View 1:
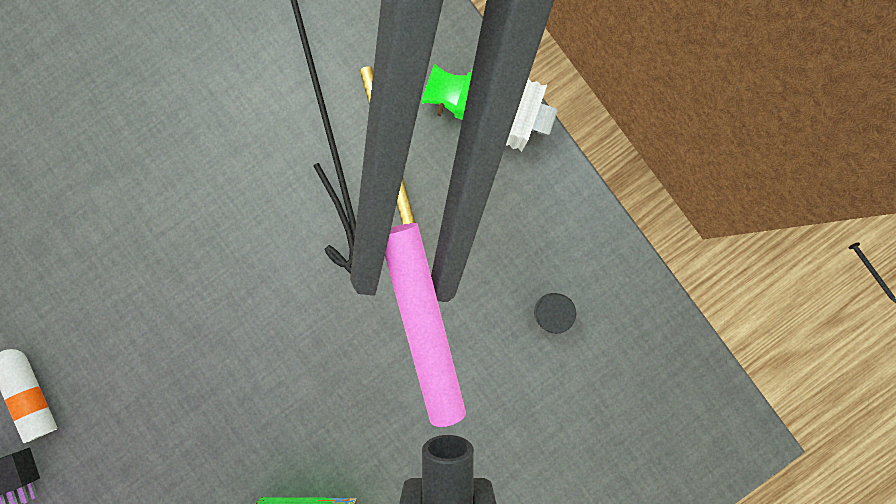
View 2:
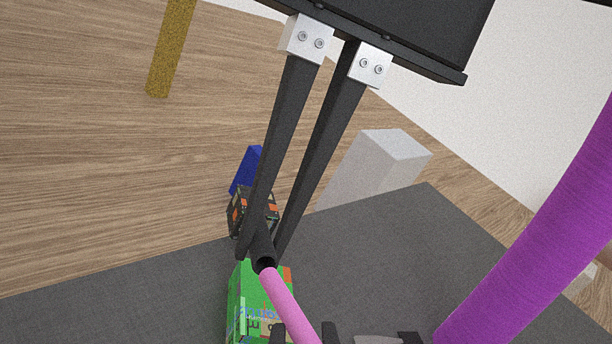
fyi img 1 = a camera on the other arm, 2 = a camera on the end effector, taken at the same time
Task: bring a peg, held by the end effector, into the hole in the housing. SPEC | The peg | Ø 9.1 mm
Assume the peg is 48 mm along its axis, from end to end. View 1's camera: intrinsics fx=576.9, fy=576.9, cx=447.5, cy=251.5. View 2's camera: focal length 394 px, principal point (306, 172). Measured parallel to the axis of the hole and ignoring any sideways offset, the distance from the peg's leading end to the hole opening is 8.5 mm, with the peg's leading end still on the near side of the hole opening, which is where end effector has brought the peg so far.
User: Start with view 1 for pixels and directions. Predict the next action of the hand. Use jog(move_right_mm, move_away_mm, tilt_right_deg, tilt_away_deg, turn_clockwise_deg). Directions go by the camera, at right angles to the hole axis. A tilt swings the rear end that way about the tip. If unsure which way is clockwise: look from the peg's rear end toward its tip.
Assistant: jog(0.0, 0.1, 14, 1, 0)
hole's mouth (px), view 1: (447, 447)
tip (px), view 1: (447, 416)
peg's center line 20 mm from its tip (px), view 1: (428, 342)
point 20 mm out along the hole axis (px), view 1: (447, 372)
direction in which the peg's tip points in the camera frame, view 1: [0.23, 0.95, 0.22]
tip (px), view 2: (267, 275)
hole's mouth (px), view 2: (265, 264)
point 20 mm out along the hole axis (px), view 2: (271, 290)
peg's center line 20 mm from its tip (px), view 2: (284, 304)
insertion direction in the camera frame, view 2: [-0.23, -0.35, 0.91]
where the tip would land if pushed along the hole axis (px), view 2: (265, 264)
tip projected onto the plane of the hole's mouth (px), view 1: (447, 447)
